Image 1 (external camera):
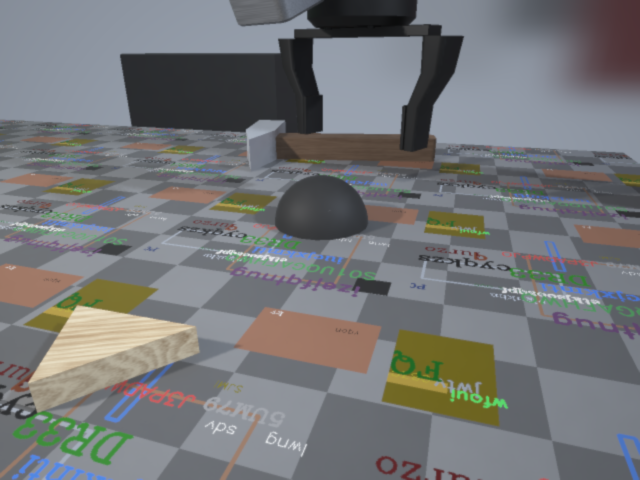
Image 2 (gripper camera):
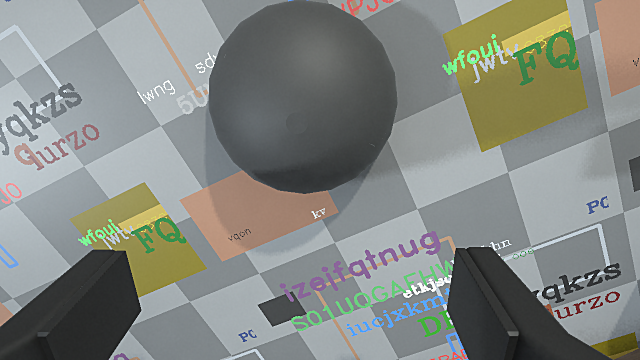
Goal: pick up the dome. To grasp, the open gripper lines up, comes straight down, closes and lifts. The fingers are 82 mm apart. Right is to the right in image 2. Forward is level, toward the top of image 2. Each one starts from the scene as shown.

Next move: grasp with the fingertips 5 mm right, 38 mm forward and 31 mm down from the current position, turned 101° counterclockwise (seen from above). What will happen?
It slips out of the fingers as they lift.

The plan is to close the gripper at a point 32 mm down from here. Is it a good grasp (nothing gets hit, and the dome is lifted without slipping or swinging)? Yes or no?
No

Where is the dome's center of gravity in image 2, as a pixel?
(301, 108)
